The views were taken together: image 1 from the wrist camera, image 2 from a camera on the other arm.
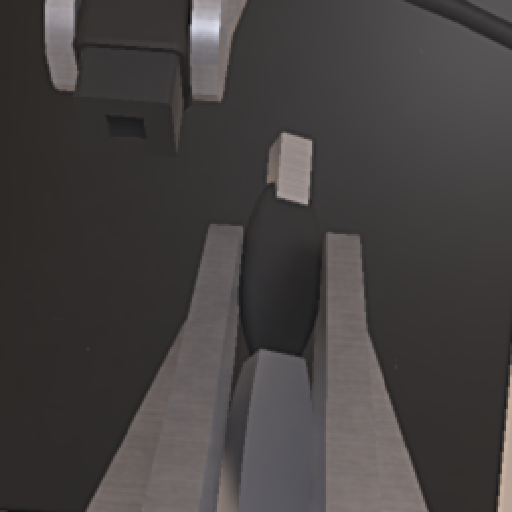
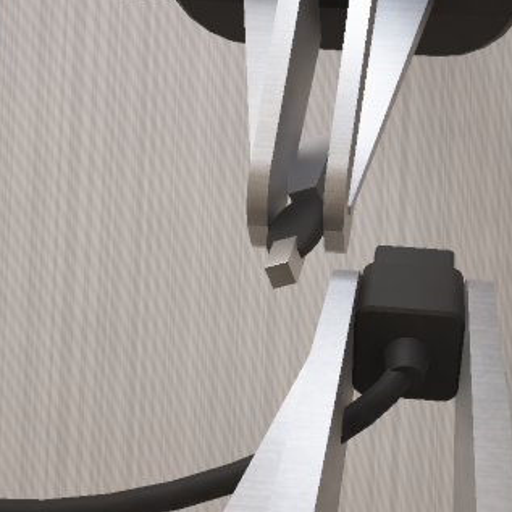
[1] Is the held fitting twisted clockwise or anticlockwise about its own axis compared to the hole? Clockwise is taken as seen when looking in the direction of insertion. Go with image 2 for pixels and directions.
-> clockwise
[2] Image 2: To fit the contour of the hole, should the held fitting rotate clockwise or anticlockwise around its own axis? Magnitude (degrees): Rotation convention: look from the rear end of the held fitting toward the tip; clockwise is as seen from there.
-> 20 degrees anticlockwise
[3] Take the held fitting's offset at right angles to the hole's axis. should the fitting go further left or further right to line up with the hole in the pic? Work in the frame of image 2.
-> further right
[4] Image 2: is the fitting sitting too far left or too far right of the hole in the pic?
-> too far left
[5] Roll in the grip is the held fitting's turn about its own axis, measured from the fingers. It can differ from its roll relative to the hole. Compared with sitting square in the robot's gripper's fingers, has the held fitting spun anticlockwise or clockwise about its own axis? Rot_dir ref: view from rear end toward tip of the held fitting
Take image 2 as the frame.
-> clockwise
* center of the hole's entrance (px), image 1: [126, 127]
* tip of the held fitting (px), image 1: [291, 143]
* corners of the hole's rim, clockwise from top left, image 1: [105, 115], [143, 118], [146, 139], [110, 136]
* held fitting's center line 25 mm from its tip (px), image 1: [278, 301]
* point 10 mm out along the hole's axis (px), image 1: [117, 187]
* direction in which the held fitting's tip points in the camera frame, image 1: [0.08, -0.91, 0.41]
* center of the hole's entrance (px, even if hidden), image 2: [412, 282]
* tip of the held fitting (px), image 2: [280, 275]
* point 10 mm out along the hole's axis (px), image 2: [414, 256]
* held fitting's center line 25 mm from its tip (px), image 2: [300, 219]
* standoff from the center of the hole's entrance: 0.2 mm
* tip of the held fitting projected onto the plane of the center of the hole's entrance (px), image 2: [280, 275]
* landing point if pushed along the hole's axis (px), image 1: [291, 142]
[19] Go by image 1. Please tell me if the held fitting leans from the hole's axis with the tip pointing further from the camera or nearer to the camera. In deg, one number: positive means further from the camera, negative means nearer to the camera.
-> -1
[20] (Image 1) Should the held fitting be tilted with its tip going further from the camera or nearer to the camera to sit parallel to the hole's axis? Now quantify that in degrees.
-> 1 degree further
